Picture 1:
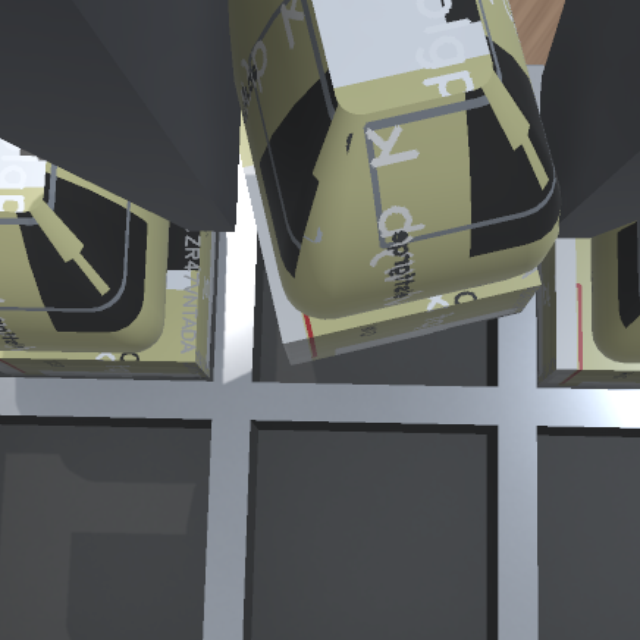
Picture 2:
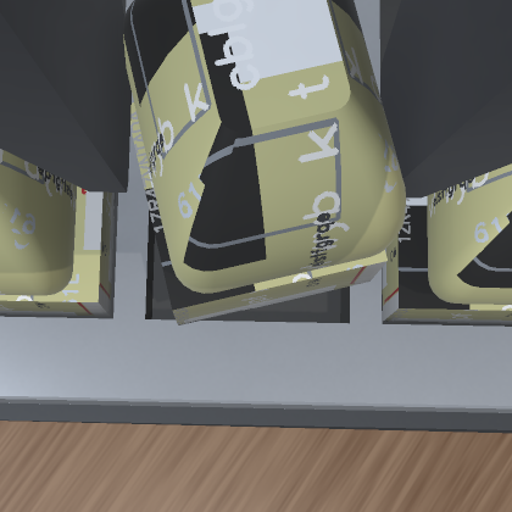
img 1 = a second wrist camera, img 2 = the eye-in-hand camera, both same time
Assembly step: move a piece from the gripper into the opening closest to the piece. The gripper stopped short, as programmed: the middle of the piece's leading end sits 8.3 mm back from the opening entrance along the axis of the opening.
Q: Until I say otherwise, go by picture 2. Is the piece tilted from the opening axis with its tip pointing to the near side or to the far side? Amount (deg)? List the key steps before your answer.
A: If it were straight, the piece would be seen about 19° from end-on
It's seen about 19° from end-on
Its back end leans 19 - 19 = 0°
Final answer: 0 deg

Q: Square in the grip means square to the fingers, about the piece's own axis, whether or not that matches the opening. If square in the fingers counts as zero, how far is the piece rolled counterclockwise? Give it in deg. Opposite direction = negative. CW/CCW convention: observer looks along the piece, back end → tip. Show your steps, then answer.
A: Across its tip, its midline runs from [162, 233] to [339, 193]
Square in the fingers, that would run from [160, 211] to [342, 215]
So it's rolled about 14° counterclockwise
Final answer: +14

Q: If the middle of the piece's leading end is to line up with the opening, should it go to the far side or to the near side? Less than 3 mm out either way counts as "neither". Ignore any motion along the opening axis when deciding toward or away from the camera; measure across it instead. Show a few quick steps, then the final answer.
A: Picture 2: tip at [251, 213], opening at [249, 222]
Picture 1: tip at [378, 232], opening at [377, 265]
Let g be the gap along the axis, d the offset away from picture 2's camera, and s the offset to the right in picture 2
s ≈ 0.2 mm
In picture 2 it looks 1.2 mm out along the axis: 0.31 g + 0.95 d = 1.2
In picture 1 it looks 3.9 mm out along the axis: 0.31 g - 0.95 d + 0.01 s = 3.9
Solving: g = 8.2 mm, d = -1.4 mm
Final answer: neither

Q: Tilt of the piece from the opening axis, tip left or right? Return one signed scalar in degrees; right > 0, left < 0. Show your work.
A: Tip at [251, 213]
30 mm back along its center line: [261, 119]
If it were straight, that would be at [260, 119]
The difference has a component of 0.5 px right
At about 9.75 px/mm, that's 0.5 / 9.75 = 0.1 mm
Its back end leans asin(0.1 / 30) = 0° that way
Final answer: 0

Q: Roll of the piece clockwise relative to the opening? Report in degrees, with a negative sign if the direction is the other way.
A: -14
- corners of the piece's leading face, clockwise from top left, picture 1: [248, 154], [458, 107], [511, 311], [296, 361]
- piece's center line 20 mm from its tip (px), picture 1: [384, 159]
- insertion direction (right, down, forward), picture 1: [0.00, 0.12, 0.99]
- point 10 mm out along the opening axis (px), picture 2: [251, 200]
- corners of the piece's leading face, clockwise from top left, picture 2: [142, 148], [317, 109], [362, 280], [182, 321]
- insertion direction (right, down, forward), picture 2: [0.00, 0.12, 0.99]
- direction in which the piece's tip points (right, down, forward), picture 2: [0.00, 0.12, 0.99]
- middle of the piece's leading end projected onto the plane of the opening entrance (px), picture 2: [249, 230]
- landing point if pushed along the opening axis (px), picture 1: [376, 254]

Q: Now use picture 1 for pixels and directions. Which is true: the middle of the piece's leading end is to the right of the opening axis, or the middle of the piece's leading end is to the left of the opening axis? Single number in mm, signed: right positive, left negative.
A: -0.2
